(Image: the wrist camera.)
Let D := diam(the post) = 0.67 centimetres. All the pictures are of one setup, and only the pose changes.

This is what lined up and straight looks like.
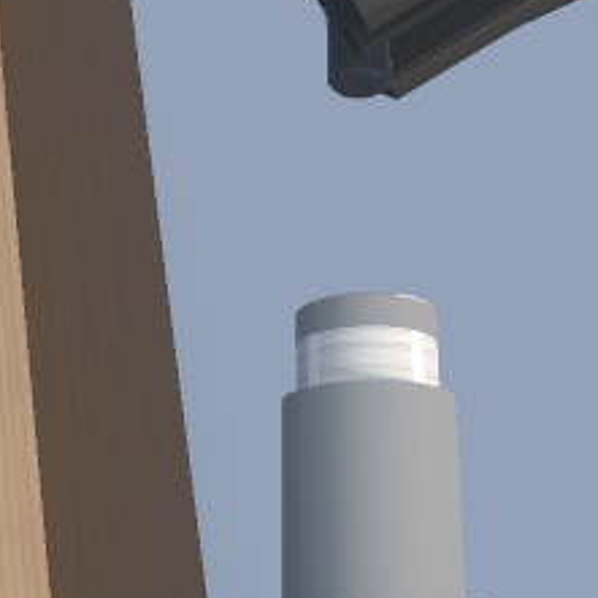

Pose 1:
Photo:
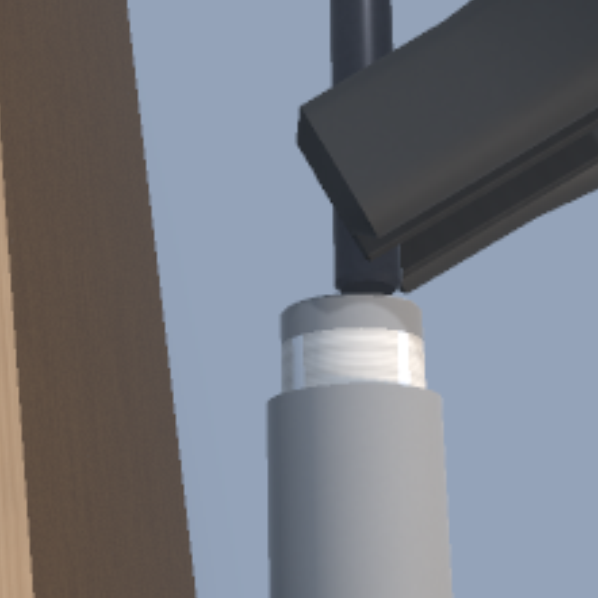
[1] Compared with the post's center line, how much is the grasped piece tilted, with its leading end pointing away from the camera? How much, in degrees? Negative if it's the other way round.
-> -5.0
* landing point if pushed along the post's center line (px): [350, 291]
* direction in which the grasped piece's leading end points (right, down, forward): [-0.03, -0.95, 0.30]

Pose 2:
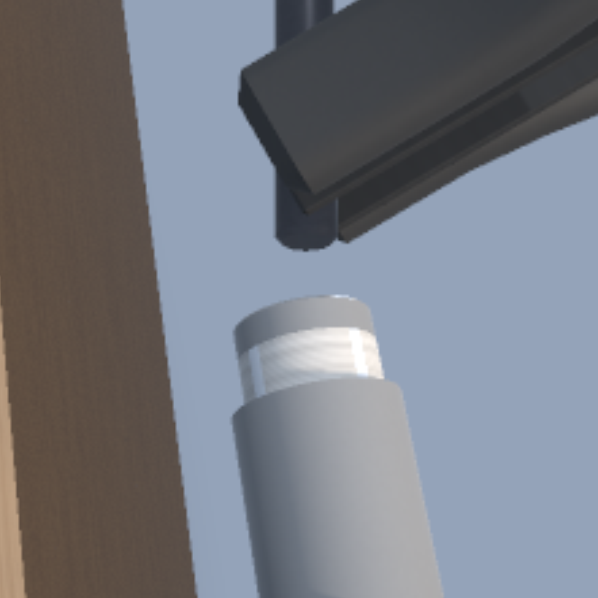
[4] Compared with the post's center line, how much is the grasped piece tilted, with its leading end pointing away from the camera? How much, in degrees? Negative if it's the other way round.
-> 2.8
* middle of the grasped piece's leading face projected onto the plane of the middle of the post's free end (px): [300, 229]
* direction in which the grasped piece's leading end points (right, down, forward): [-0.17, -0.91, 0.37]

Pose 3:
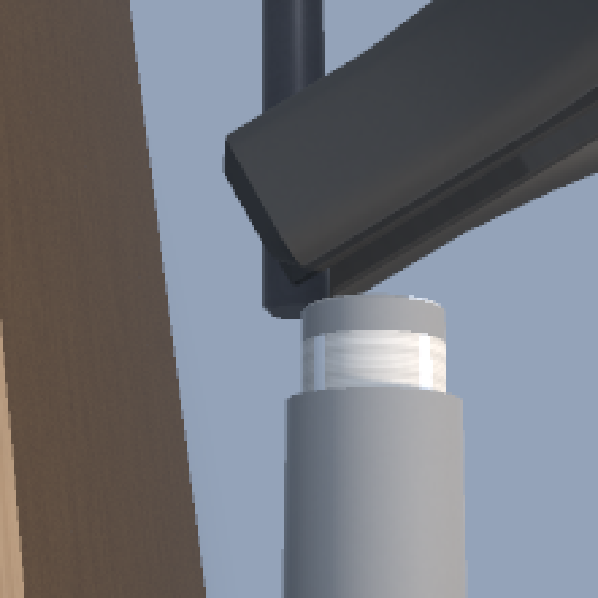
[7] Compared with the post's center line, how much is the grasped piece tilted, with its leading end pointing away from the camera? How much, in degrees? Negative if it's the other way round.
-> -3.3
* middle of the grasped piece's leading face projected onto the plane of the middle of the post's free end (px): [373, 296]
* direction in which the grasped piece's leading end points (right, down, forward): [0.01, -0.96, 0.27]

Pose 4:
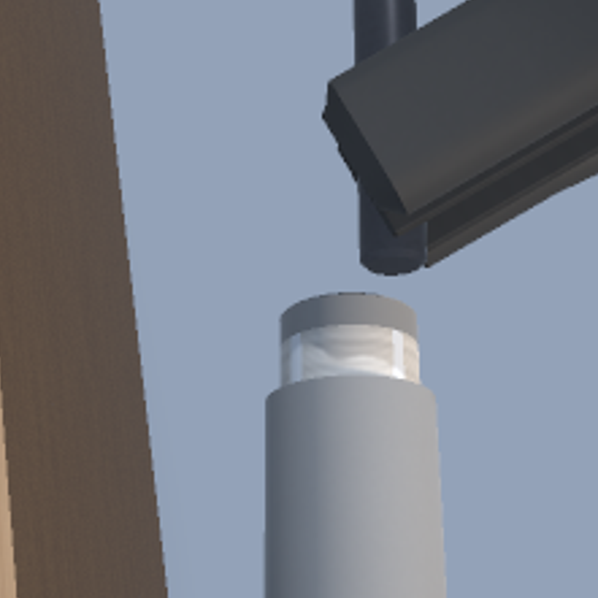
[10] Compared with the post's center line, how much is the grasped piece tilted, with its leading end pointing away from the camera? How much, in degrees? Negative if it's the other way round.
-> 3.5
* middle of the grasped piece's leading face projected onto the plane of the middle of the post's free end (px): [347, 284]
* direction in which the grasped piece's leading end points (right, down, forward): [-0.02, -0.91, 0.41]

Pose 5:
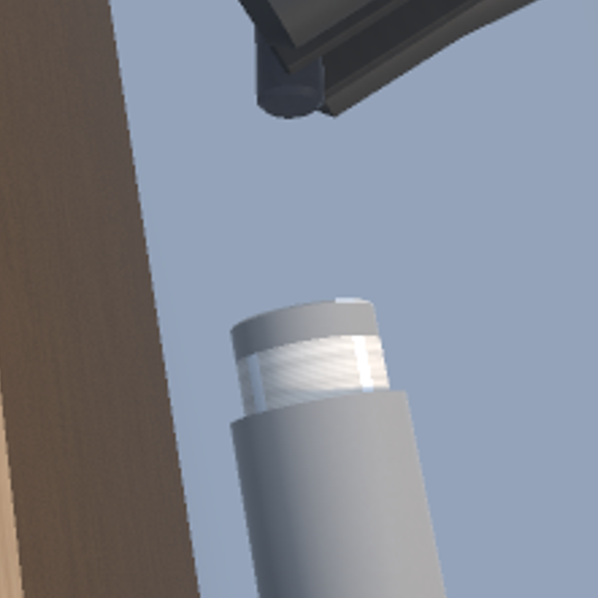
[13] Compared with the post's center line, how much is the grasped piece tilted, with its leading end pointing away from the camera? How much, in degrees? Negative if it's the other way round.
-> -7.1
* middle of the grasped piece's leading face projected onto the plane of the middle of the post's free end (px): [294, 120]
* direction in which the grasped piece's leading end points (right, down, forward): [-0.18, -0.96, 0.21]

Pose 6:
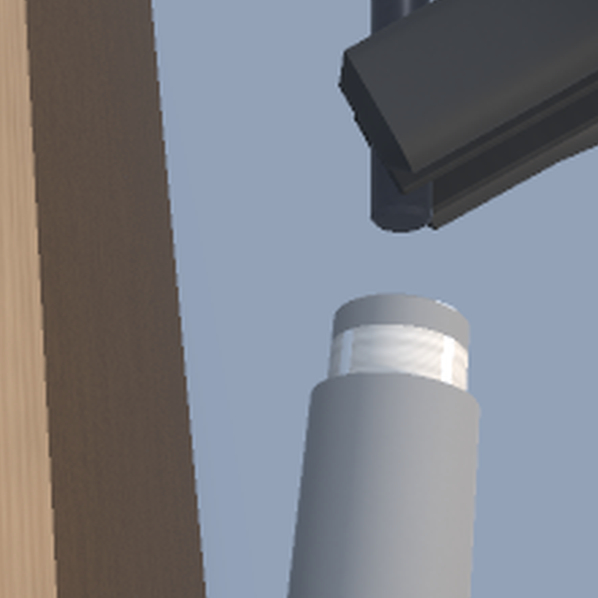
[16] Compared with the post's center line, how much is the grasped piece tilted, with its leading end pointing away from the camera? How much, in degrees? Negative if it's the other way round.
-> 5.4
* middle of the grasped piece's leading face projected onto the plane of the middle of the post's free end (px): [401, 214]
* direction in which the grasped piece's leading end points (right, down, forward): [0.10, -0.89, 0.45]

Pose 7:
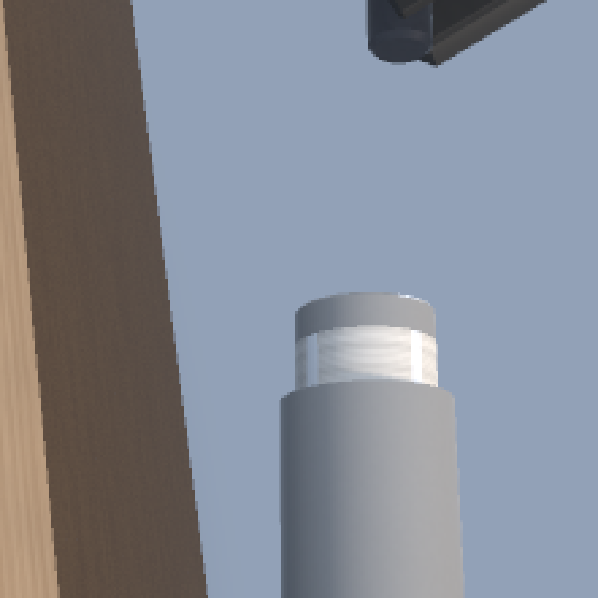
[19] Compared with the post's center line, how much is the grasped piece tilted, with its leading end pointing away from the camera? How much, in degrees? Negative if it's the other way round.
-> 0.0
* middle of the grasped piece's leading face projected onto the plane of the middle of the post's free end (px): [358, 79]
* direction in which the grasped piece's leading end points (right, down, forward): [-0.02, -0.94, 0.33]
